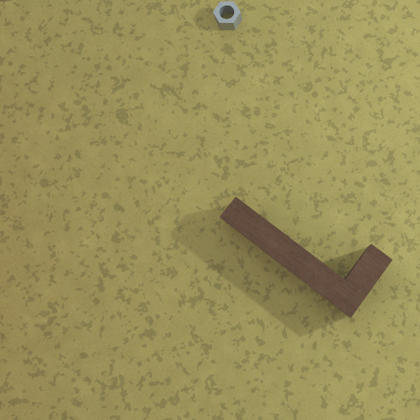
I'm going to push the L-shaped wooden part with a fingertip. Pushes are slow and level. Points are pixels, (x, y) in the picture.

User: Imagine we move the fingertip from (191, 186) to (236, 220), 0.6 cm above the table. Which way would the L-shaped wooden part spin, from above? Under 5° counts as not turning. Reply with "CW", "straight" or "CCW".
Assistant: straight
